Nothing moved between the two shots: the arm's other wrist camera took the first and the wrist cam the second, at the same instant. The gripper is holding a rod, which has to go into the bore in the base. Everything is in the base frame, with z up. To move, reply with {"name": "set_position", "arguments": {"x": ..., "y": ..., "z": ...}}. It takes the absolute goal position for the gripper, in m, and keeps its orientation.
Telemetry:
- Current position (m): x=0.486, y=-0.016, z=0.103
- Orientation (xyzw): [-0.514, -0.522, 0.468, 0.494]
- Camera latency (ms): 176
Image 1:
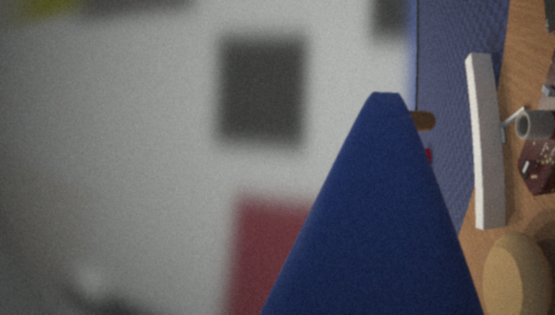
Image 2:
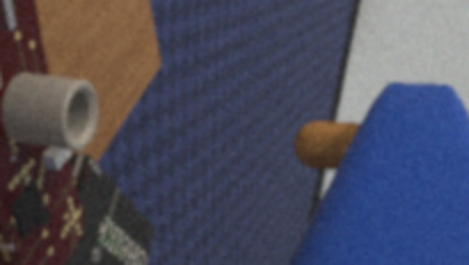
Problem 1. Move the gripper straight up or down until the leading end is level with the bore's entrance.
{"name": "set_position", "arguments": {"x": 0.486, "y": -0.016, "z": 0.059}}

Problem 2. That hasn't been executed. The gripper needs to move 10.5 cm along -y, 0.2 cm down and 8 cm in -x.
{"name": "set_position", "arguments": {"x": 0.406, "y": -0.121, "z": 0.101}}
